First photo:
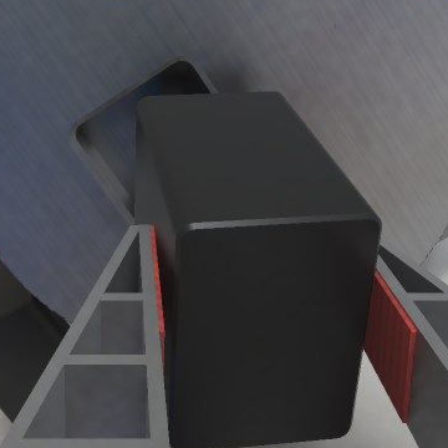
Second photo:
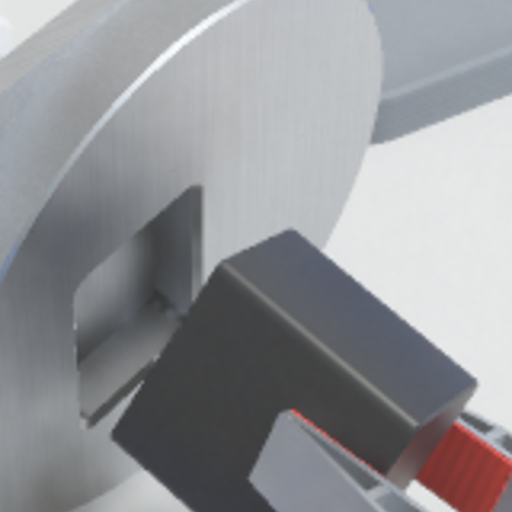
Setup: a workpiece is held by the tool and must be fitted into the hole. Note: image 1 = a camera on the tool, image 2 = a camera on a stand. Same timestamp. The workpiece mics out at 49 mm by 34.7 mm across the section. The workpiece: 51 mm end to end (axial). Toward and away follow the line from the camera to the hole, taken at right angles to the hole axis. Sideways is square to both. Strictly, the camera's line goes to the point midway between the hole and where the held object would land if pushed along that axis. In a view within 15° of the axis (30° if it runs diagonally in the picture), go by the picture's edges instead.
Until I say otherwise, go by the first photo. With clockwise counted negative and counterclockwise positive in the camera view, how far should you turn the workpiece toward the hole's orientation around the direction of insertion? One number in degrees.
+34°
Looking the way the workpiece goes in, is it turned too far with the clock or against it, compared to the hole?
With it
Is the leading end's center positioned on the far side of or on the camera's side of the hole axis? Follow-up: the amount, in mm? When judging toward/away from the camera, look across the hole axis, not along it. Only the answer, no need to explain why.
0 mm
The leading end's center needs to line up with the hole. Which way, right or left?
Left
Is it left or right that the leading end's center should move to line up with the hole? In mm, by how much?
Left, 5 mm
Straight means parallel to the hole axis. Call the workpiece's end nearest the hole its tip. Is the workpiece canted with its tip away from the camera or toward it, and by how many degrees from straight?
Tip toward the camera, 9°
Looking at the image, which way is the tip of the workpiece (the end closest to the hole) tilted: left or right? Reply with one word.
left
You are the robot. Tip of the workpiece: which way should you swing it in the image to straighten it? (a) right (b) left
a
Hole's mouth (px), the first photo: (181, 172)
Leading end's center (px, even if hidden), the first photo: (206, 186)
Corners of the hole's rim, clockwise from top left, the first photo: (69, 133), (186, 57), (290, 210), (177, 280)
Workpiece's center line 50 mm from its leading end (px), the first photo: (270, 339)
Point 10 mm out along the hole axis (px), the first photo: (185, 188)
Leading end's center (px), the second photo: (201, 330)
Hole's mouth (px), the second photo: (141, 309)
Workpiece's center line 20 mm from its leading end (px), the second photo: (274, 393)
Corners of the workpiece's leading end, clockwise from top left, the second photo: (219, 261), (292, 226), (184, 393), (107, 437)
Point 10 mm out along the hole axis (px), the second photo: (176, 335)
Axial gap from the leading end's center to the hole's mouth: 12 mm
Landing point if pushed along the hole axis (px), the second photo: (157, 298)
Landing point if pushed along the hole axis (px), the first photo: (200, 166)
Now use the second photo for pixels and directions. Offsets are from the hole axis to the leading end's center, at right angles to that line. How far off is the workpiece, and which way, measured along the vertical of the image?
4 mm toward the top
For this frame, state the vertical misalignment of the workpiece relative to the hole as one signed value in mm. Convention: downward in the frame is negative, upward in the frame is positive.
+4 mm
